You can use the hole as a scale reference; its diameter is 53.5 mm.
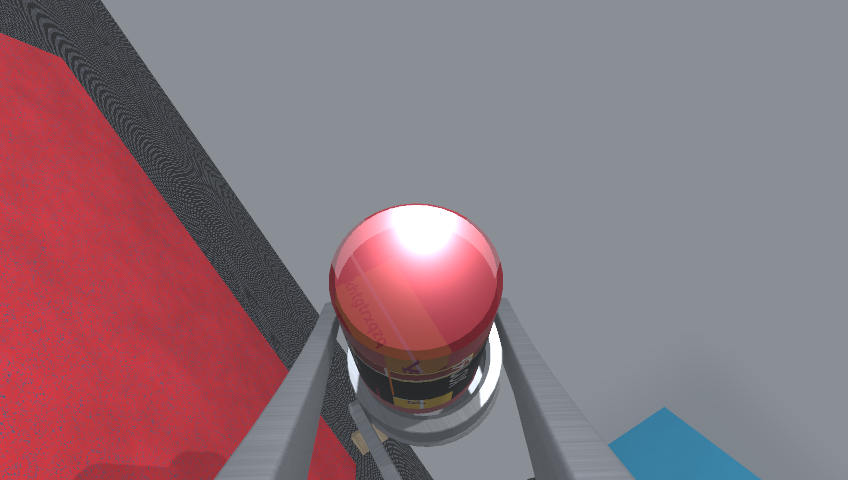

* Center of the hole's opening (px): [424, 350]
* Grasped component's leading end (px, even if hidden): [417, 351]
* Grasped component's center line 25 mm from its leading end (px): [417, 329]
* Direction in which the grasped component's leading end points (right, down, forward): [-0.01, 0.51, 0.86]
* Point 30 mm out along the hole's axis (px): [420, 324]
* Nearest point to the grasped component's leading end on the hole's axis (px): [422, 341]
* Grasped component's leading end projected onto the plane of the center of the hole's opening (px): [419, 359]
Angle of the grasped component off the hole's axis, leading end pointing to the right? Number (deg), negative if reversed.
-3
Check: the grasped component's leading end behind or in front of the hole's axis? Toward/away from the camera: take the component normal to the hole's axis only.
In front
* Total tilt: 3 degrees
